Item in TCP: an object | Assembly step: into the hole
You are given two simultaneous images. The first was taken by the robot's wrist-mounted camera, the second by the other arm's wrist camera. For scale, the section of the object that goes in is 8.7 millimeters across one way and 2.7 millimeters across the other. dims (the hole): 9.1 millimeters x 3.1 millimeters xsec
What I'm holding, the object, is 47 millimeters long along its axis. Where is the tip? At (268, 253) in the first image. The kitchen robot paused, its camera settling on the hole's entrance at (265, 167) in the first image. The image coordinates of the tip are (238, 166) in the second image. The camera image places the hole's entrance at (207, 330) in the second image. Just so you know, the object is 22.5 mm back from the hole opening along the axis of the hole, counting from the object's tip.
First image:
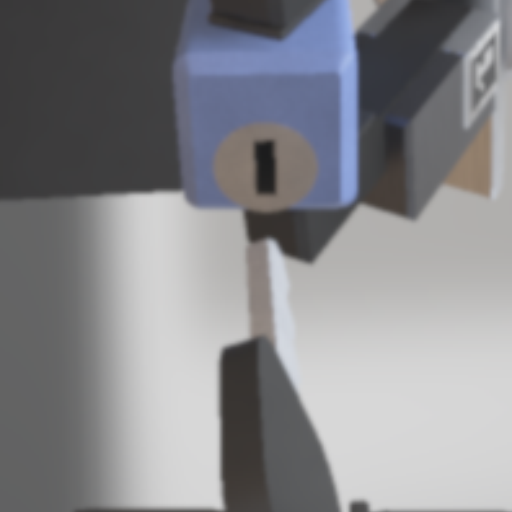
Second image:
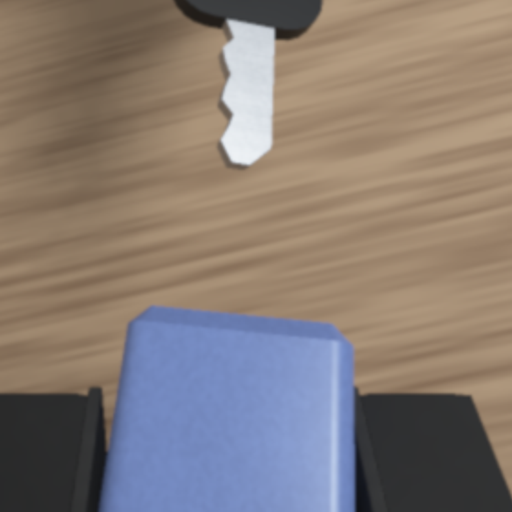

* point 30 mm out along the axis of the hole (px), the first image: (259, 309)
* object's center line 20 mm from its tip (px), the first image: (278, 377)
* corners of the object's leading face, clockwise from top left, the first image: (253, 249), (275, 242), (282, 258), (261, 265)
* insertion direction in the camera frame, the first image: [0.04, -0.44, 0.90]
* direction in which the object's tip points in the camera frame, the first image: [-0.04, -0.46, 0.89]
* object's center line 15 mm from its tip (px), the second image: (242, 72)
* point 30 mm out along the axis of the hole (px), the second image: (227, 121)
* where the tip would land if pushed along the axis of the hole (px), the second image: (223, 330)
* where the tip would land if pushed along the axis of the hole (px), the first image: (271, 154)
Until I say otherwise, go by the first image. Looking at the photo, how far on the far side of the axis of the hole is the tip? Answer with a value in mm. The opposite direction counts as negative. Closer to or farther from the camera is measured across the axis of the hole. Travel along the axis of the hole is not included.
-2.2
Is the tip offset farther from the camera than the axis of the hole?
no
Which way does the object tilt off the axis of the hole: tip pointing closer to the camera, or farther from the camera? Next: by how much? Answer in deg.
1° closer
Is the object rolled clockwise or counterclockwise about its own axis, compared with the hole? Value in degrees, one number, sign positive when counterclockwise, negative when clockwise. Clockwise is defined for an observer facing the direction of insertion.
+18
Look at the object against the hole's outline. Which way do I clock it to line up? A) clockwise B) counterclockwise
A
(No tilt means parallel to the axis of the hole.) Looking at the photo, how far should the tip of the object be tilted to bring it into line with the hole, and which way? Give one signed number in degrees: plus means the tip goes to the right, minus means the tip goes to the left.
4°
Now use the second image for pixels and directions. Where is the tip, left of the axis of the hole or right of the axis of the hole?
right
